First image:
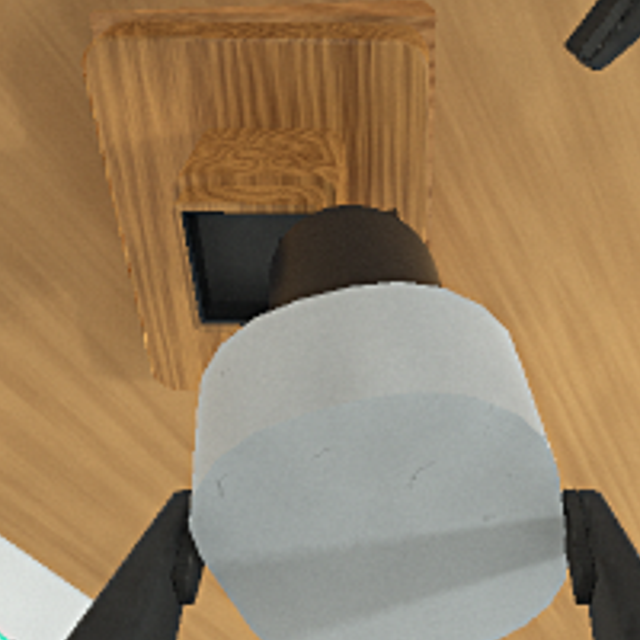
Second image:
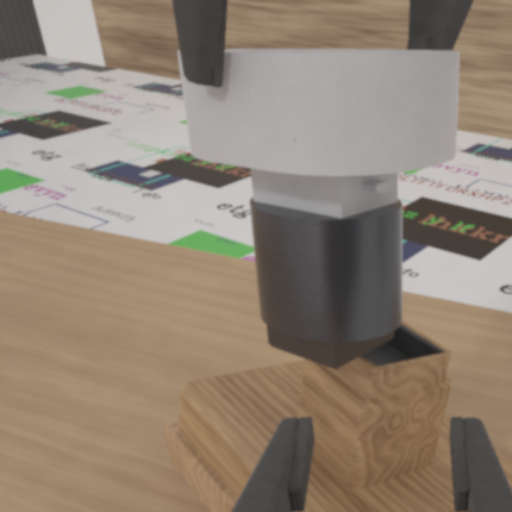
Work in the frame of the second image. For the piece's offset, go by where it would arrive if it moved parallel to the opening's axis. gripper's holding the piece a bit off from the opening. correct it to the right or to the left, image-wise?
to the right
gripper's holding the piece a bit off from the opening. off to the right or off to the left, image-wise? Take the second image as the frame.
to the left
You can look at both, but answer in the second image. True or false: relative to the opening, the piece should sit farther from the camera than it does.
True
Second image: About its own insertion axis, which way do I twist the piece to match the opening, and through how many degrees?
Clockwise, through 13 degrees.
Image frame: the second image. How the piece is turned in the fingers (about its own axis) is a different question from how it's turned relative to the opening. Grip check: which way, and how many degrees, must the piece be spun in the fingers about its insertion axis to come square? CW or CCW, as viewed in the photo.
CW 12°
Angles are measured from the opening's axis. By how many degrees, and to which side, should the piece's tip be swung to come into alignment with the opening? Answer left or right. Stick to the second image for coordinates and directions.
10 degrees, left
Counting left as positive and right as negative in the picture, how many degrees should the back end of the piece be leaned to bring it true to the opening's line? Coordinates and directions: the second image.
-10°
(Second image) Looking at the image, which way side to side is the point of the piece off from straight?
Right
